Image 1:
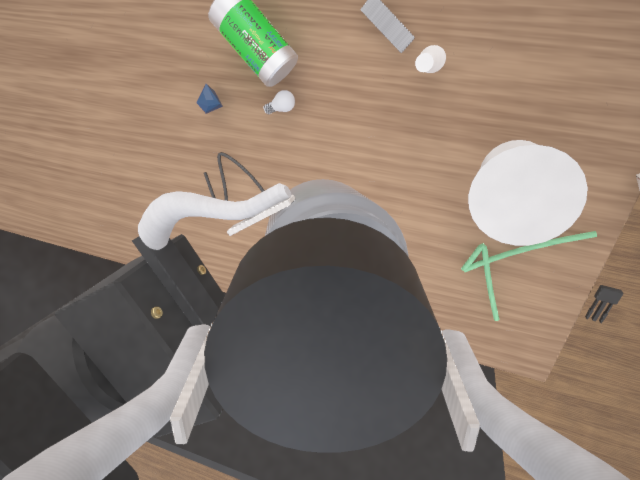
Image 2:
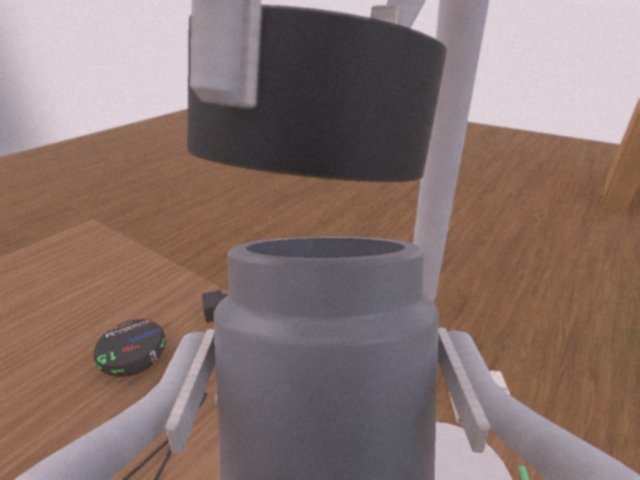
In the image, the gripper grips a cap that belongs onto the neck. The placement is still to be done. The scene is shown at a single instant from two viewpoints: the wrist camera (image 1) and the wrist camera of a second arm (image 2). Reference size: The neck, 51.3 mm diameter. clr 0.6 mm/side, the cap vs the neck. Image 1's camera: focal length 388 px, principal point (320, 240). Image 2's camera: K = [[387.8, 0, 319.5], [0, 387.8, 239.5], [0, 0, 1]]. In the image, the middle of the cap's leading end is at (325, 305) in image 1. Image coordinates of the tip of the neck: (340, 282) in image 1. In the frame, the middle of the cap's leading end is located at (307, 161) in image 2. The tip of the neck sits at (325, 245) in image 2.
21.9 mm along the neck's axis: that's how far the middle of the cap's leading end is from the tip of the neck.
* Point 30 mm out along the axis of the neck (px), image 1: (355, 319)
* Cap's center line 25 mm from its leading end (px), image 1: (324, 366)
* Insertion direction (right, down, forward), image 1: [-0.08, -0.24, 0.97]
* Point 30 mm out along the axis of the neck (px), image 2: (324, 131)
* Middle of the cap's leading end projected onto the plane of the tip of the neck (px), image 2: (308, 248)
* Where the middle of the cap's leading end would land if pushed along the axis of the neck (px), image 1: (319, 280)
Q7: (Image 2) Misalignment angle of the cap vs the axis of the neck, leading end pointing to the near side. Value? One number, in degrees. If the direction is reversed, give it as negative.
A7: -11
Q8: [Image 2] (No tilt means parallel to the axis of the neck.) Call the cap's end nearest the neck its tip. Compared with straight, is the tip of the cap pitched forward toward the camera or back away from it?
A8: The tip is pitched back away from the camera.
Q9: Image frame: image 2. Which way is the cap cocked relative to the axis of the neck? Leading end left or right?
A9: Left
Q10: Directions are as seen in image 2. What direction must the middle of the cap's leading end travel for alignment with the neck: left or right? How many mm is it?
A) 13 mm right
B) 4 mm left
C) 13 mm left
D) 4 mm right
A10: D
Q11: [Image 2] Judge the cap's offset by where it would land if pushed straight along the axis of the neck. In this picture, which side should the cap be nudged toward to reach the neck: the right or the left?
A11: It should be nudged toward the right.
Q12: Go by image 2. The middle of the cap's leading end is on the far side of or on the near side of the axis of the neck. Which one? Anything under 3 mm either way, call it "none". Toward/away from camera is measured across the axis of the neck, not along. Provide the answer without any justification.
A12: Near side
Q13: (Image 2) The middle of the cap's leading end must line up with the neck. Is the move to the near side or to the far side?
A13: Far side
